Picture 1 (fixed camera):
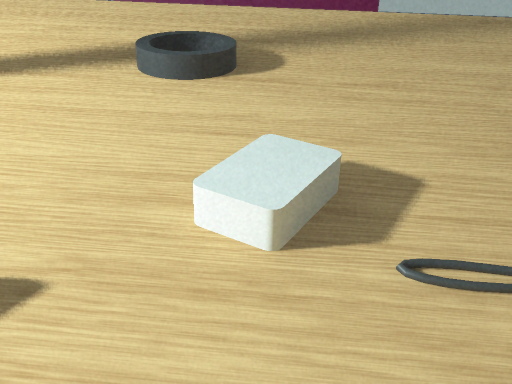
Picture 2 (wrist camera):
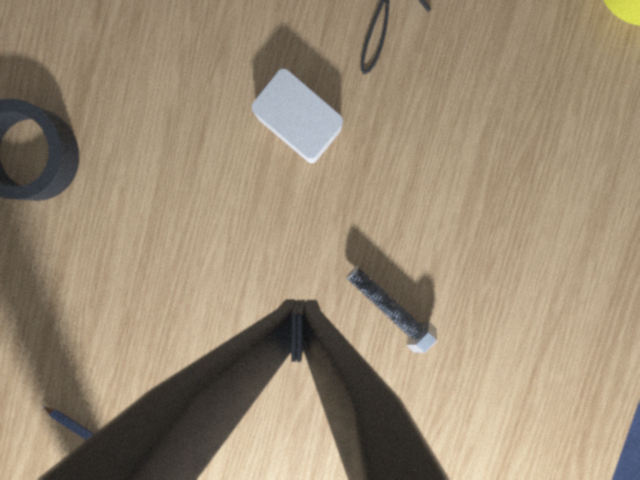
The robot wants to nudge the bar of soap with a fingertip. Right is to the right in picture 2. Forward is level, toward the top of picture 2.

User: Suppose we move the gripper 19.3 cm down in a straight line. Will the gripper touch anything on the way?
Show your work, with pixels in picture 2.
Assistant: Path of the gripper's tip: (300, 319) to (313, 263)
Height above the table: 19.9 cm to 0.6 cm
Nothing is in the way.
Answer: No
